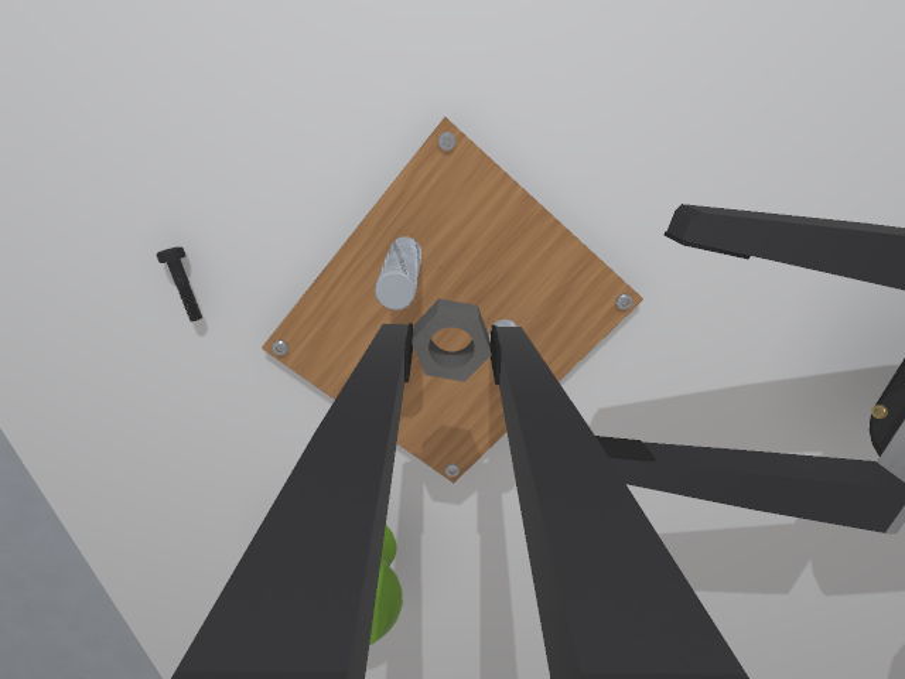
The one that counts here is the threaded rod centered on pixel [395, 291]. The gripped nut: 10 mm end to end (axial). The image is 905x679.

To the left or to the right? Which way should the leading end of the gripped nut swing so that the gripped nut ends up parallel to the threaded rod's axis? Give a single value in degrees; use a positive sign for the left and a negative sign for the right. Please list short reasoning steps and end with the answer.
Leading end at (452, 332)
10 mm back along its center line: (451, 347)
If it were straight, that would be at (452, 345)
The difference has a component of 0.6 px to the left
At about 3.69 px/mm, that's 0.6 / 3.69 = 0.2 mm
Its tail end leans asin(0.2 / 10) = 1° that way, so its leading end points to the right
Answer: 1

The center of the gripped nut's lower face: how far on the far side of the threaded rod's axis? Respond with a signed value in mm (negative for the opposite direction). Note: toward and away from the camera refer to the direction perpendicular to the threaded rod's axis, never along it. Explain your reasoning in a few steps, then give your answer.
Leading end at (452, 332), threaded rod at (395, 291)
Gap along the axis ≈ 5.7 mm
Pushed straight on, it lands at (451, 324)
Its miss has a component of 27.1 px further from the camera
Scale that way ≈ 3.23 px/mm
Offset = 27.1 / 3.23 = 8.4 mm
Answer: 8.4
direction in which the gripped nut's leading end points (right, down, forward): [0.01, -0.44, 0.90]
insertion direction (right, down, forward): [-0.01, -0.38, 0.92]
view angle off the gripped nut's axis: 25°
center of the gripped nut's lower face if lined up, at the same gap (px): (393, 297)
